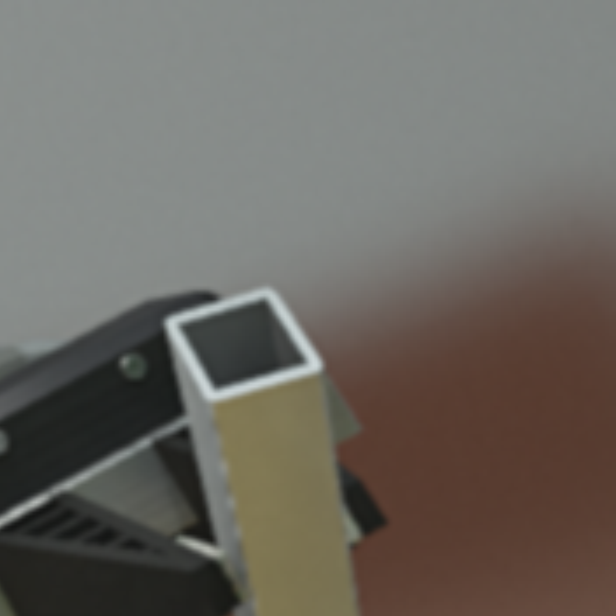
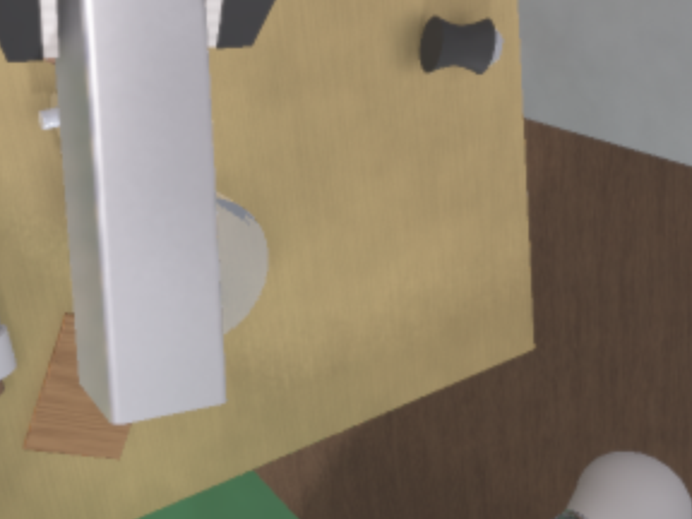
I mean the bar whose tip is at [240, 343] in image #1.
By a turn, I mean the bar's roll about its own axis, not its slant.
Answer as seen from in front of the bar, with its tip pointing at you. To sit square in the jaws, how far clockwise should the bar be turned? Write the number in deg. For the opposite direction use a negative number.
-14
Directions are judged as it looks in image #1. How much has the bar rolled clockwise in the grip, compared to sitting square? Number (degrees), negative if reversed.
14
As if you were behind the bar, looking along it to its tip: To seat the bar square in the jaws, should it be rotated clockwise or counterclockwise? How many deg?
clockwise, 14°
